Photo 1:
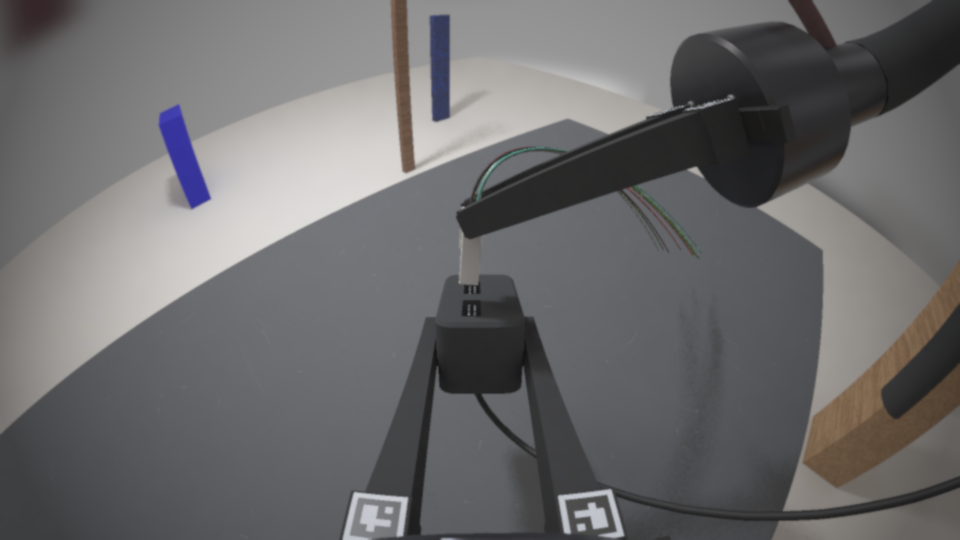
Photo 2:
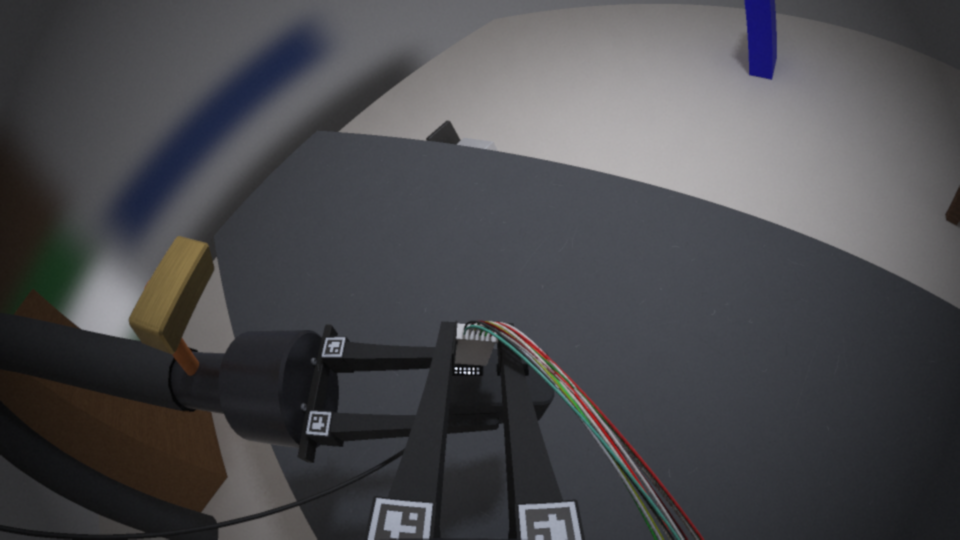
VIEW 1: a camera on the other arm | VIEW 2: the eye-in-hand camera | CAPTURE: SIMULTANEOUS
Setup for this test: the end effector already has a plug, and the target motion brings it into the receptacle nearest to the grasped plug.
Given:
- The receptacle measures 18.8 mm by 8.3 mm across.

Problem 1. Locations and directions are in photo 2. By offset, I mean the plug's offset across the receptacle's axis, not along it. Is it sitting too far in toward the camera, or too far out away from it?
Too far out away from it
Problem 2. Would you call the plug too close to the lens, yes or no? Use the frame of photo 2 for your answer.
No
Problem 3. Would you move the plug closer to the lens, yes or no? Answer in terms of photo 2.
Yes
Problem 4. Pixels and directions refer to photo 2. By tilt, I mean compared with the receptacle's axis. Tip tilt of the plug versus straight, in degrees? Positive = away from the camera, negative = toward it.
+4°
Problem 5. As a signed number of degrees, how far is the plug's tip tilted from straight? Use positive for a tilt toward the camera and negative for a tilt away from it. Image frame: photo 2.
-4°
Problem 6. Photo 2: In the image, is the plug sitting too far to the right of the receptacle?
Yes
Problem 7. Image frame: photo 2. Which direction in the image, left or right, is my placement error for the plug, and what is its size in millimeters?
Right, 1 mm
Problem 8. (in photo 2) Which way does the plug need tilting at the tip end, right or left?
Right
